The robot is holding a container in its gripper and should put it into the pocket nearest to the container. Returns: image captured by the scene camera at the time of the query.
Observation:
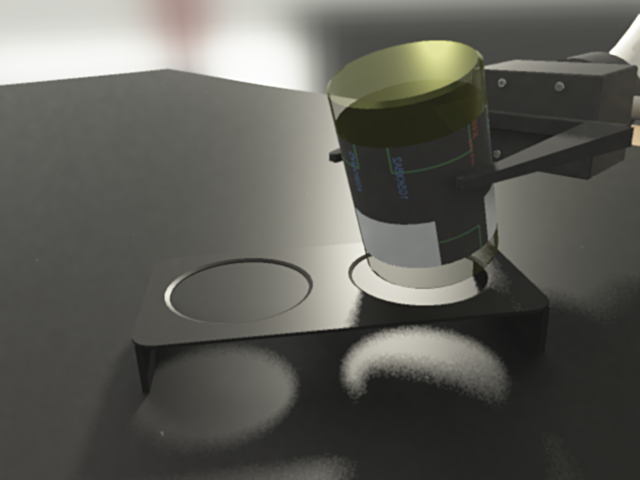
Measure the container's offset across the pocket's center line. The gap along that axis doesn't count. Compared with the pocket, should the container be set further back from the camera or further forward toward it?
Further forward

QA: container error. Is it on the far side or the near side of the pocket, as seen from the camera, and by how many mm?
Far side, 8.5 mm

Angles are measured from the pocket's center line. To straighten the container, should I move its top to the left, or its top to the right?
Top to the right

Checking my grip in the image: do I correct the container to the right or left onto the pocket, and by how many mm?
Left, 5.6 mm

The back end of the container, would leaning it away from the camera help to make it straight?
Yes
